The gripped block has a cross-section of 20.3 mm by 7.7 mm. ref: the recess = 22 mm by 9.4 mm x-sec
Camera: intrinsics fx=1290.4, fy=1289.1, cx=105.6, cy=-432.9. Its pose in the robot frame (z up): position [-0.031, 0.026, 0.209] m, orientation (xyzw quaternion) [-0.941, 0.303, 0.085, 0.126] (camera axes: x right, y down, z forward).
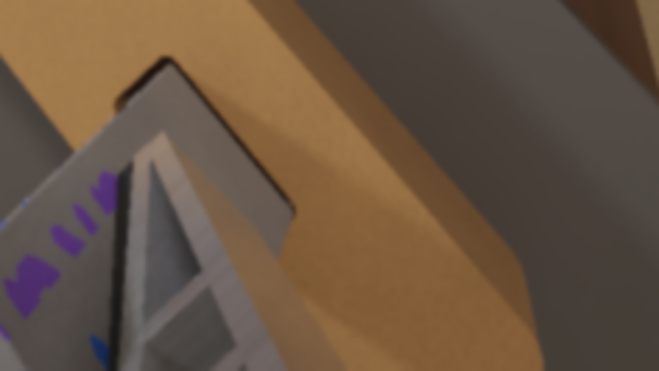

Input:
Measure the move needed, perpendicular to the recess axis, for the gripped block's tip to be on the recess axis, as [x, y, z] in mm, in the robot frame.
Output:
[-0.5, 0.4, 0.0]
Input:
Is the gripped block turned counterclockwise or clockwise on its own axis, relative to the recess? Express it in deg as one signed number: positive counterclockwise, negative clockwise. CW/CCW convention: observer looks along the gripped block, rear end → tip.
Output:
0
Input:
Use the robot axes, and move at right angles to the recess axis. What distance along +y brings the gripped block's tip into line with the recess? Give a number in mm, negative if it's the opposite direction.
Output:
0.4
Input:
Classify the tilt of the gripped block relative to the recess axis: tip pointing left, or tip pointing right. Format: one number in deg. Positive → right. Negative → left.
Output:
0
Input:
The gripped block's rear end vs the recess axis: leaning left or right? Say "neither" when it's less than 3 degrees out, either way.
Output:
neither
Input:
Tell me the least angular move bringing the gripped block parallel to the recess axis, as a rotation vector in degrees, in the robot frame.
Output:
[0, 0, 0]
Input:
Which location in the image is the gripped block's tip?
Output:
(206, 160)
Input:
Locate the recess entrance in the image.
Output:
(202, 157)
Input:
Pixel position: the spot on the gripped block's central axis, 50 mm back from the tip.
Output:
(97, 329)
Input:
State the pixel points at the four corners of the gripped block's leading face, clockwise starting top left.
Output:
(122, 108), (170, 62), (295, 214), (244, 261)
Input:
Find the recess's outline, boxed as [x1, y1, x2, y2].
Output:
[108, 49, 301, 269]
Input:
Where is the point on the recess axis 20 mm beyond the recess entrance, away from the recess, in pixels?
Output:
(168, 209)
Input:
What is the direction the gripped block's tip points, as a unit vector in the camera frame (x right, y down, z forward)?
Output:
[0.24, 0.19, 0.95]
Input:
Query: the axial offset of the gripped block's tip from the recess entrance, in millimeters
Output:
1.0 mm
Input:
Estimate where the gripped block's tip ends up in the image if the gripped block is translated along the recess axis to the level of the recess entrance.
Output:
(208, 157)
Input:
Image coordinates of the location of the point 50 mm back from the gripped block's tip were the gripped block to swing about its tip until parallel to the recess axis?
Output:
(96, 330)
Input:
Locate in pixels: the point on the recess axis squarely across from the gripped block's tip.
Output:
(201, 159)
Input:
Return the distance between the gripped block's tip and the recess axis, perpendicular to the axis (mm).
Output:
0.6 mm
